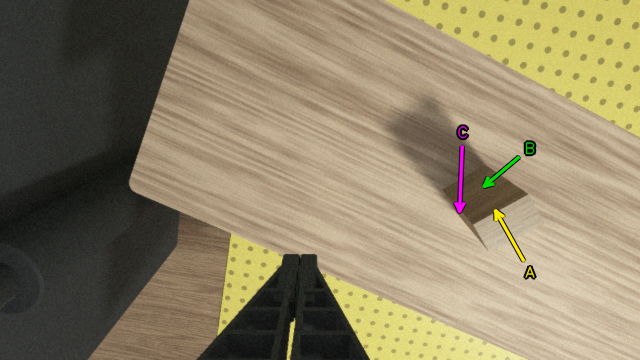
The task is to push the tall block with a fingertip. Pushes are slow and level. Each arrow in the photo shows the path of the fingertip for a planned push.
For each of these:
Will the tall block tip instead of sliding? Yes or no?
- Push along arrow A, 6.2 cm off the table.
Yes
